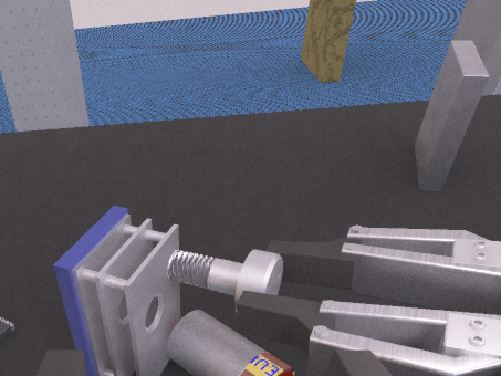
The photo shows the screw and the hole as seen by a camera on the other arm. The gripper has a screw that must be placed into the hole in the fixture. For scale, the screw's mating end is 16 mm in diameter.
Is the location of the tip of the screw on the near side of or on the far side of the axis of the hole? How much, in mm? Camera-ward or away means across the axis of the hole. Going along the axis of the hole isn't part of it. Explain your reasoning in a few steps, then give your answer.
Tip at [173, 264], hole at [154, 313]
Gap along the axis ≈ 0.6 mm
Pushed straight in, it lands at [172, 264]
Its miss has a component of 4.0 px to the far side
Scale that way ≈ 0.71 px/mm
Offset = 4.0 / 0.71 = 5.6 mm
So: 5.6 mm to the far side

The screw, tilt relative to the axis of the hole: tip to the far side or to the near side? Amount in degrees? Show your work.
If it were straight, the screw would be seen about 70° from end-on
It's seen about 66° from end-on
Its tail end leans 70 - 66 = 4° to the near side, so its tip points to the far side
So: 4 deg to the far side

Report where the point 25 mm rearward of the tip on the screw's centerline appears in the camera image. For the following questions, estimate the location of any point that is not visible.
[220, 275]
